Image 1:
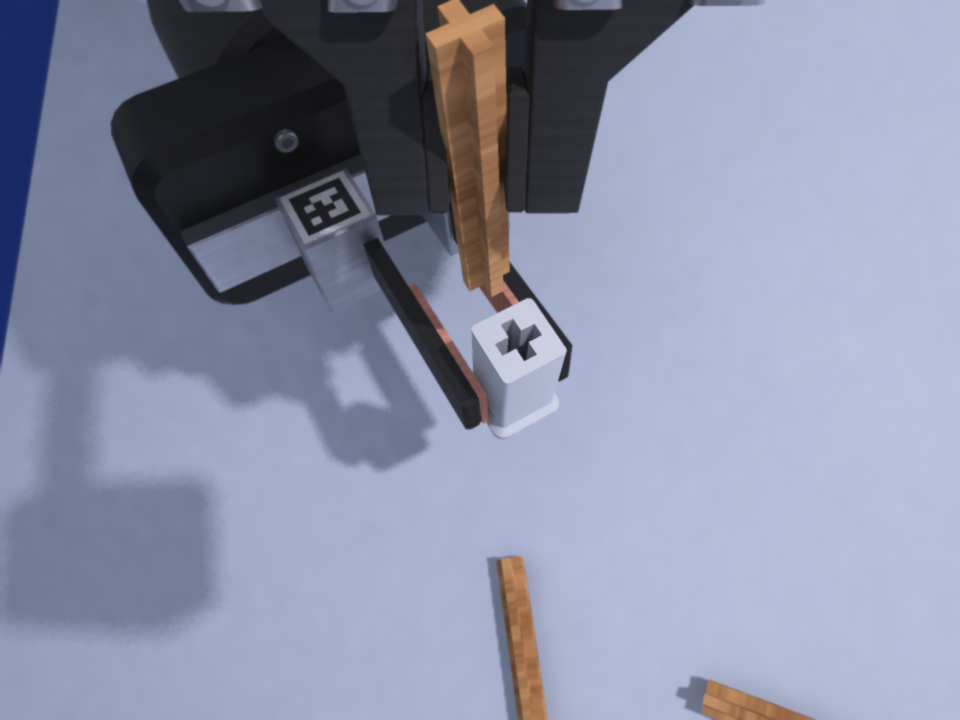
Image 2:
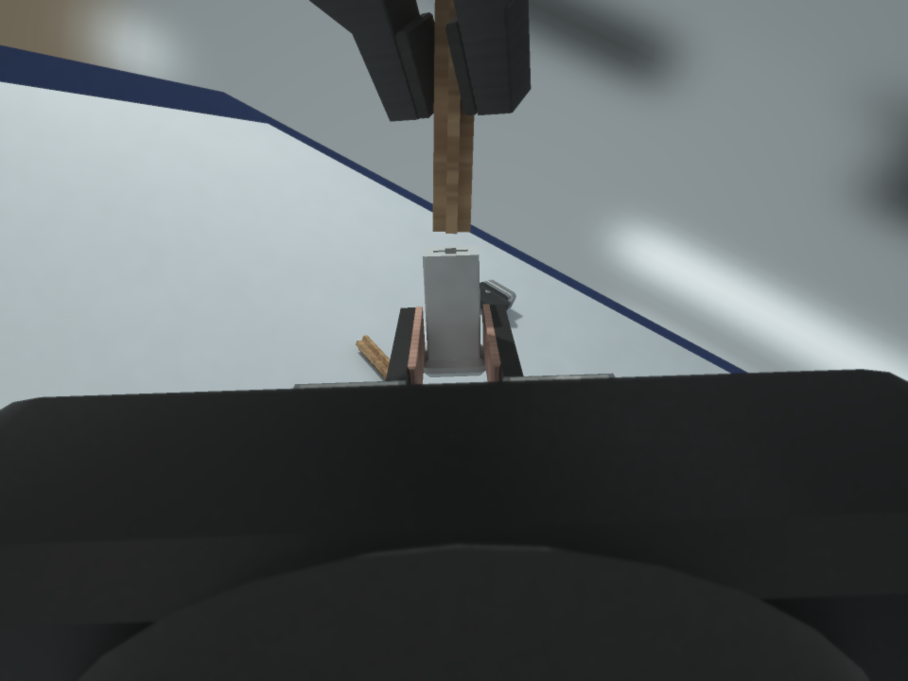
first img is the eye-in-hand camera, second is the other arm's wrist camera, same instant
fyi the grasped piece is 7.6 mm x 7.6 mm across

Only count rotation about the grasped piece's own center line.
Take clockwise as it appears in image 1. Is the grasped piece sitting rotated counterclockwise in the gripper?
Yes

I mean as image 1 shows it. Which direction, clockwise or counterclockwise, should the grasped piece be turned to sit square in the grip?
Clockwise

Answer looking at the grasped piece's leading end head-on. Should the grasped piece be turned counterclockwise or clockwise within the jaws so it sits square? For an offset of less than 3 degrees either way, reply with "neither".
Counterclockwise

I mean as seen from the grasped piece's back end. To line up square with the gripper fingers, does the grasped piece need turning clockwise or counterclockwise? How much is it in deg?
Clockwise, 28 degrees
